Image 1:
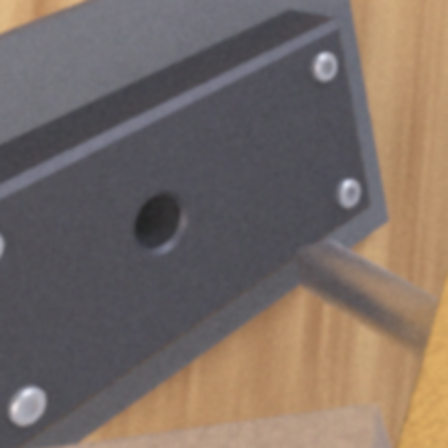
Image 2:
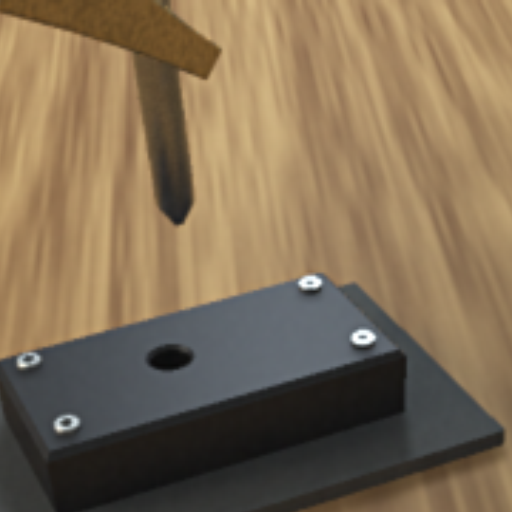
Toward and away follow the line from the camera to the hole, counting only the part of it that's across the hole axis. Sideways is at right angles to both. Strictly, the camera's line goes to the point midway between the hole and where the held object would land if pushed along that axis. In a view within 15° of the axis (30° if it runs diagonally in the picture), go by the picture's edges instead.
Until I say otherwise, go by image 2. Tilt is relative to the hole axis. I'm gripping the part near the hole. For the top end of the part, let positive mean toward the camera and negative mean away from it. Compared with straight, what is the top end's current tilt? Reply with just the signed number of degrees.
6

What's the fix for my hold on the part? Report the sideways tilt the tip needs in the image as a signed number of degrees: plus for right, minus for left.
-2°

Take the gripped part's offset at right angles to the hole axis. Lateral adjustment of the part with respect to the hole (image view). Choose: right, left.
Left

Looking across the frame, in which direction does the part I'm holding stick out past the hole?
To the right.

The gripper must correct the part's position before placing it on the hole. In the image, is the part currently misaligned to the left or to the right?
To the right

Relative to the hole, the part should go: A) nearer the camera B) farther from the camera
A
